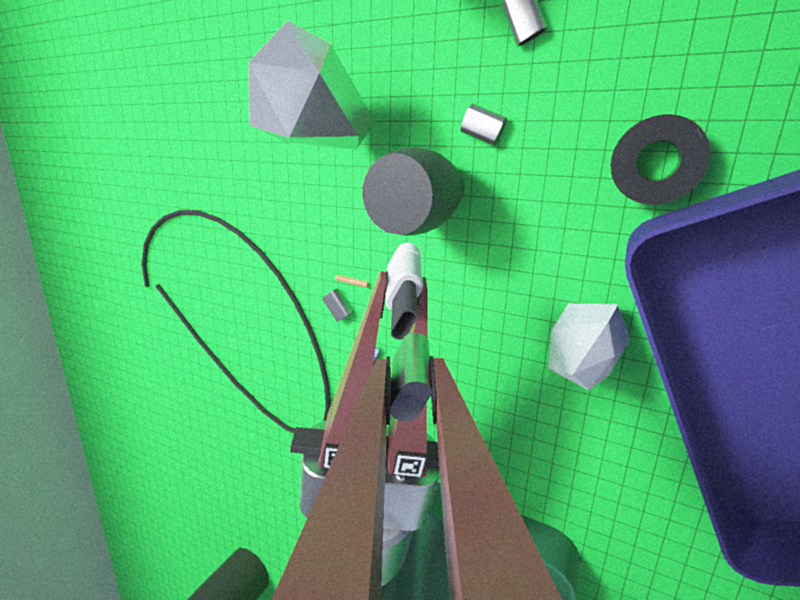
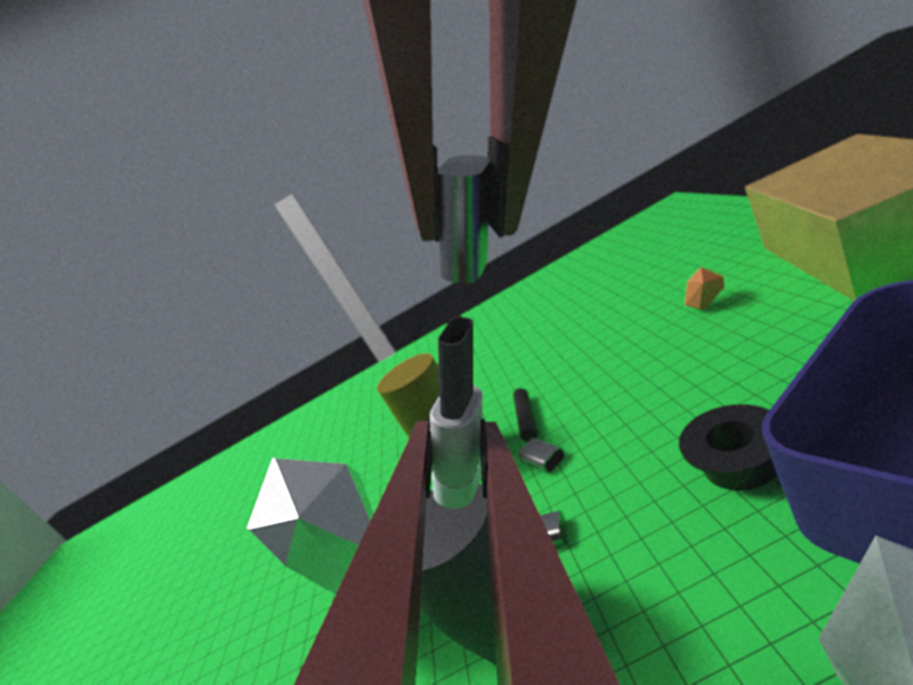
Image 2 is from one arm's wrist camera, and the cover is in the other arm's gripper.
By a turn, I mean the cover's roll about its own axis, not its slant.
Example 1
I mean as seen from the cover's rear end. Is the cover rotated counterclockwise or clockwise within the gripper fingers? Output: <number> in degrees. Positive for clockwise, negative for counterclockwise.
24
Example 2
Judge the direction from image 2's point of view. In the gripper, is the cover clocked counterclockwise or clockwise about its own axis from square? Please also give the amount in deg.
clockwise, 24 degrees
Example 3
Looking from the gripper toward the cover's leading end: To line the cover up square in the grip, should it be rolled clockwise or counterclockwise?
counterclockwise
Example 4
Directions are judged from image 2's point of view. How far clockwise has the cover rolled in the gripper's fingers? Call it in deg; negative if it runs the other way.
24
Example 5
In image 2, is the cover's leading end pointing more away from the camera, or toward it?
away
